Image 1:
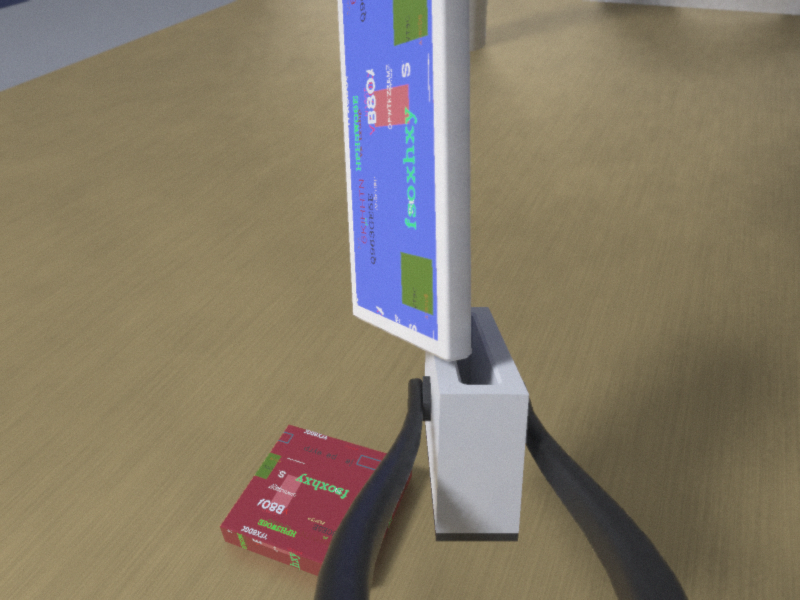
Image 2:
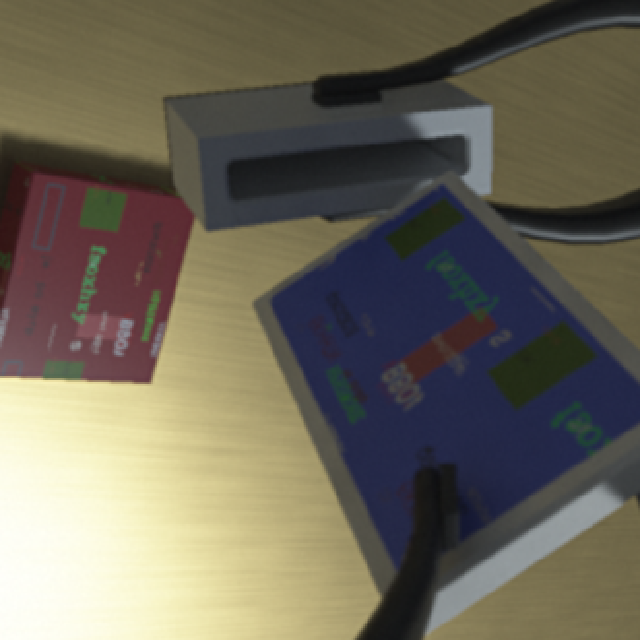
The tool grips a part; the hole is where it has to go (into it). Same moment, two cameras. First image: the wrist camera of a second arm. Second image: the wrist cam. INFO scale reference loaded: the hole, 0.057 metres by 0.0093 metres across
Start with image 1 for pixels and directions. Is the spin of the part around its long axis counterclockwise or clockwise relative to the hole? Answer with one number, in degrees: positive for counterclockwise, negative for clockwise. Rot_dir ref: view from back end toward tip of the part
29
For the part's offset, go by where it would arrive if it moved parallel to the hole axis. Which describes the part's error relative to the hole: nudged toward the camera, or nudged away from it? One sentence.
It's nudged toward the camera.
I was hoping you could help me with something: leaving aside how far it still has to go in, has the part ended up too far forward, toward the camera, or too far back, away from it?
forward
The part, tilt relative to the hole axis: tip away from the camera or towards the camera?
towards
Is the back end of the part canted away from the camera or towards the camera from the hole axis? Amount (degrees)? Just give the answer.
away, 4 degrees
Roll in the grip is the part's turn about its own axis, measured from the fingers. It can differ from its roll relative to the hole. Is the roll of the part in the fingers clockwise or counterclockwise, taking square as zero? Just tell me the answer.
counterclockwise
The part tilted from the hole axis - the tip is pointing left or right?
right
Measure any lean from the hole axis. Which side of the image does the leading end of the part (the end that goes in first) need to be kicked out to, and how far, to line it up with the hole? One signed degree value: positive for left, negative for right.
2°
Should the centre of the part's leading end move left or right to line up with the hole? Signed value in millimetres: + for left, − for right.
-18.4
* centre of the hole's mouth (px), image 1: [468, 342]
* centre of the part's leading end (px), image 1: [405, 335]
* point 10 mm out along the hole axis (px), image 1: [469, 310]
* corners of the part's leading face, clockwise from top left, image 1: [357, 317], [372, 315], [466, 357], [448, 362]
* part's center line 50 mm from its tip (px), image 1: [400, 159]
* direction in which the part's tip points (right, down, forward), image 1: [0.03, 0.97, 0.23]
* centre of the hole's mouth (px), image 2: [352, 167]
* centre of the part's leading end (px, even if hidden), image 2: [358, 246]
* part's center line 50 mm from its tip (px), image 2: [422, 338]
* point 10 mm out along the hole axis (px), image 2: [366, 179]
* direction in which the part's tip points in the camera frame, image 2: [-0.29, -0.42, 0.86]
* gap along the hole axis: 2.2 mm
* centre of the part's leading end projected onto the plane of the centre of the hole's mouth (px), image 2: [355, 243]
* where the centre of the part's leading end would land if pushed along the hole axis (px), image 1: [405, 342]
